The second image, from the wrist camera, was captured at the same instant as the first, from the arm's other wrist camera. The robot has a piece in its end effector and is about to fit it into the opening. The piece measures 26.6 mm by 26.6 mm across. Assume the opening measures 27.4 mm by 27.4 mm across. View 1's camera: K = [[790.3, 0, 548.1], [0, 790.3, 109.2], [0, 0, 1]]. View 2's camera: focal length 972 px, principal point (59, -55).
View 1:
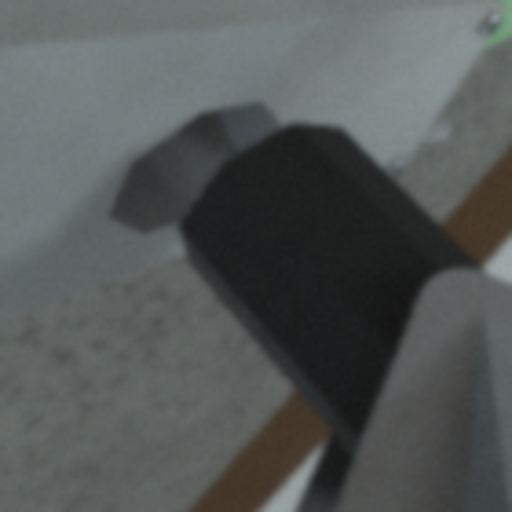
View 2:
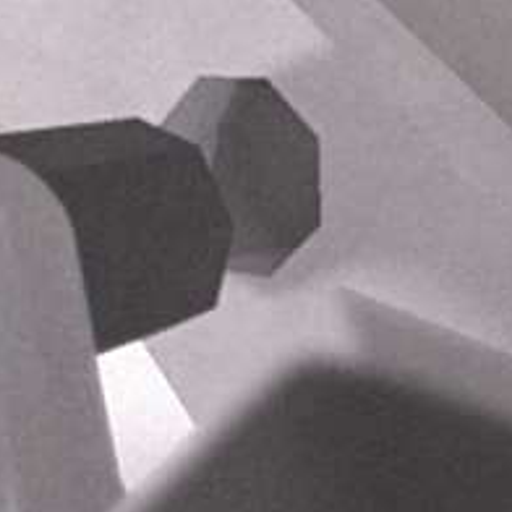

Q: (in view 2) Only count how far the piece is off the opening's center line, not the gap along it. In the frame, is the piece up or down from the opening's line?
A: It's down from the line in the frame.
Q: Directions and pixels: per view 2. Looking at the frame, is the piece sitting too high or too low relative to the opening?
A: Too low
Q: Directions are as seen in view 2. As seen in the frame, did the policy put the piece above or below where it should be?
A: Below
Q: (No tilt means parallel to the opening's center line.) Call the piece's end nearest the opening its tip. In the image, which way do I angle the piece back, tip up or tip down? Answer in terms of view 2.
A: Tip down
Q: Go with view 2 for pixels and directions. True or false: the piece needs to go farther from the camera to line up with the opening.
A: False
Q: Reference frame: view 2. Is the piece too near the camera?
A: No
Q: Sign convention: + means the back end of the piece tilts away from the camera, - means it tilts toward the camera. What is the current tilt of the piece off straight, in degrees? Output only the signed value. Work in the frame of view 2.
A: +3.1
